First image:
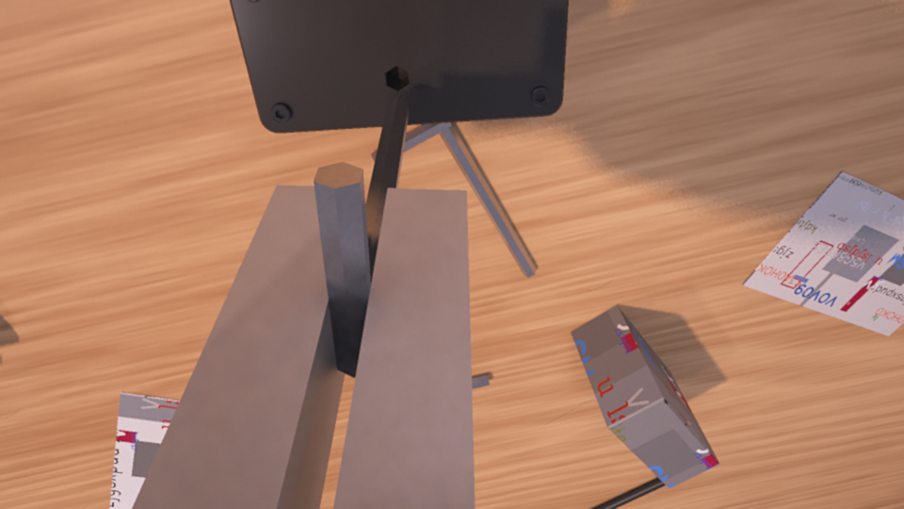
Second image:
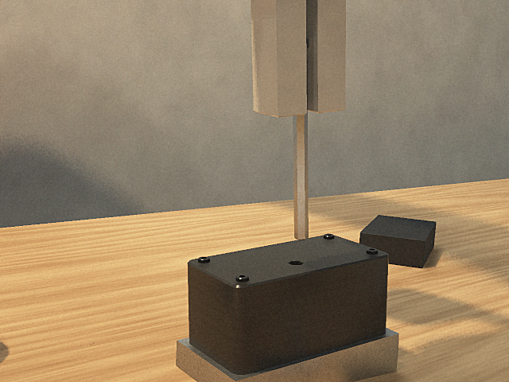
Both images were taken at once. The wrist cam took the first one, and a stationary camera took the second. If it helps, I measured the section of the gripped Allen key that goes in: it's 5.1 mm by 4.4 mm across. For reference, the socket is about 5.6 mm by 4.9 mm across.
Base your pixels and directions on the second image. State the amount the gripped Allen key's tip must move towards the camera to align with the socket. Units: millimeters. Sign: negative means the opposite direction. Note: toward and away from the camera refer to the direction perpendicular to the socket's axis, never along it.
-2.0
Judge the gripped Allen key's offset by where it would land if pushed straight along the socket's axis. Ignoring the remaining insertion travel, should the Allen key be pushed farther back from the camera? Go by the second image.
Yes.
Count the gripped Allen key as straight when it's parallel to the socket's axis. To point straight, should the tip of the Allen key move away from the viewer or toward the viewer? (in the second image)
toward
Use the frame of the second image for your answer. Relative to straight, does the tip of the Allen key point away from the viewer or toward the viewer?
away
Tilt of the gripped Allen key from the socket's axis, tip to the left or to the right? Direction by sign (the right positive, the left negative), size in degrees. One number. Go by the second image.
1.1
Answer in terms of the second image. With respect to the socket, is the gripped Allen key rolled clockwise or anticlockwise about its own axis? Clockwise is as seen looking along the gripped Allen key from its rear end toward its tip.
clockwise
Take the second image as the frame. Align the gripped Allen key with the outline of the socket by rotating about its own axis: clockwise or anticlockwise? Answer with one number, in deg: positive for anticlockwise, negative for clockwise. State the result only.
4.7
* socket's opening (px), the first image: (397, 79)
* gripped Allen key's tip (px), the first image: (398, 108)
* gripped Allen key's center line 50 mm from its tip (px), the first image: (372, 254)
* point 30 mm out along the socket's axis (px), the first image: (390, 139)
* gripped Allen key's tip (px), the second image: (301, 238)
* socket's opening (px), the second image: (296, 262)
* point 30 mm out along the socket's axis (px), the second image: (296, 181)
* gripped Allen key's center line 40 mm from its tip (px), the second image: (300, 127)
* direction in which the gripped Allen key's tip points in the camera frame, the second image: [0.02, 0.97, 0.24]
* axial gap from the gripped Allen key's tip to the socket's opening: 9.8 mm
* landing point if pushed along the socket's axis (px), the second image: (301, 264)
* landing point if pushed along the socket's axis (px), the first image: (399, 91)
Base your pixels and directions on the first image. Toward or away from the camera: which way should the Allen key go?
Toward the camera
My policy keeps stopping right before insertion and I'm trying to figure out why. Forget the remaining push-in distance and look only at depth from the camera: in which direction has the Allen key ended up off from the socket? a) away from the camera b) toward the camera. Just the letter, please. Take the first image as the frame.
a
